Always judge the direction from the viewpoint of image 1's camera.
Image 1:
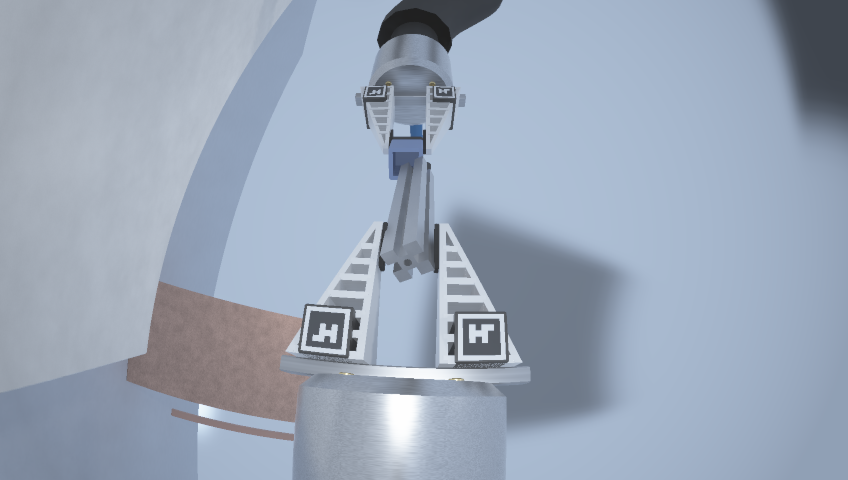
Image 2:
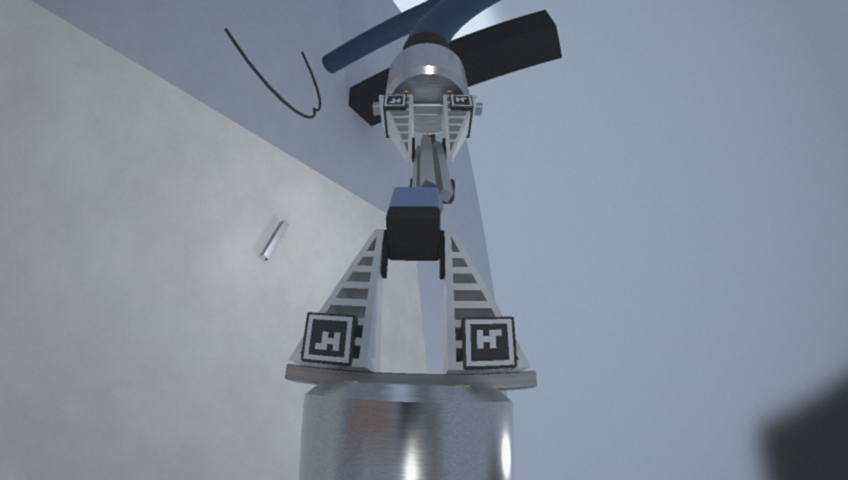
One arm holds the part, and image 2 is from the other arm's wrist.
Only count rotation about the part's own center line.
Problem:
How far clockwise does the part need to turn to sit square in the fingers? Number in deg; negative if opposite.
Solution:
28

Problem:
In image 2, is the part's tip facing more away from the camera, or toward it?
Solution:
Toward

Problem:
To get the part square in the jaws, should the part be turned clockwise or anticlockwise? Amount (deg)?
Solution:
Clockwise, 28°
